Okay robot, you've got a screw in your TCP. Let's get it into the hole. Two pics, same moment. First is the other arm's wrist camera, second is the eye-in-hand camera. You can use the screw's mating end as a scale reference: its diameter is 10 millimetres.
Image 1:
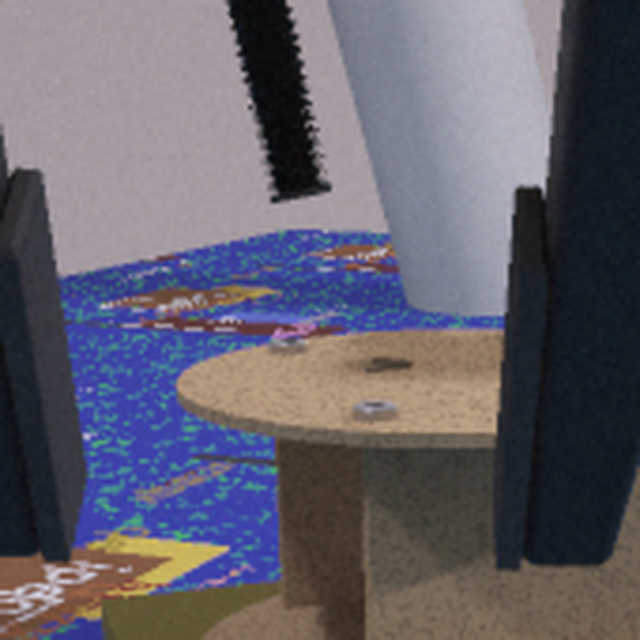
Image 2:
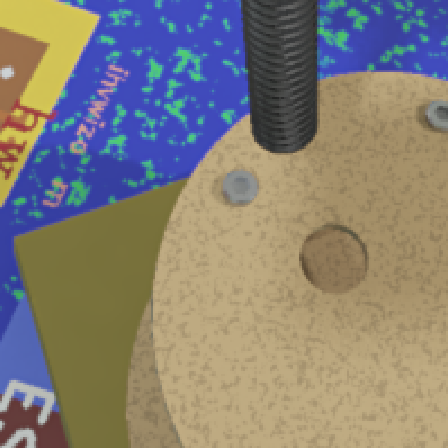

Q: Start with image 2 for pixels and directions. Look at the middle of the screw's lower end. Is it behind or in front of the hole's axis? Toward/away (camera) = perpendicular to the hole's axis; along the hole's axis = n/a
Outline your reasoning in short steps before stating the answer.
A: Image 2: tip at (284, 126), hole at (334, 258)
Image 1: tip at (301, 197), hole at (377, 365)
Let g be the gap along the axis, d the offset away from image 2's camera, and s the offset to the right in image 2
s ≈ -15.1 mm
In image 2 it looks 11.7 mm out along the axis: 0.42 g + 0.9 d + 0.09 s = 11.7
In image 1 it looks 25.2 mm out along the axis: 0.98 g + 0.15 d - 0.1 s = 25.2
Solving: g = 23.6 mm, d = 3.5 mm
Answer: behind

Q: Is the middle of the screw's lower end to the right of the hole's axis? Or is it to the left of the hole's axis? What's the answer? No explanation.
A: left

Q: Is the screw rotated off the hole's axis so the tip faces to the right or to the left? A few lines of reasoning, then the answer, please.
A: Tip at (284, 126)
20 mm back along its center line: (281, 43)
If it were straight, that would be at (313, 54)
The difference has a component of 33.2 px to the left
At about 7.6 px/mm, that's 33.2 / 7.6 = 4.4 mm
Its upper end leans asin(4.4 / 20) = 13° that way, so its tip points to the right
Answer: right
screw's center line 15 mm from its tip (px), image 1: (279, 97)
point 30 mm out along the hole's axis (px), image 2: (381, 173)
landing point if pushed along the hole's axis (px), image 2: (257, 195)
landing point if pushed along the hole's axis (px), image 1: (306, 353)
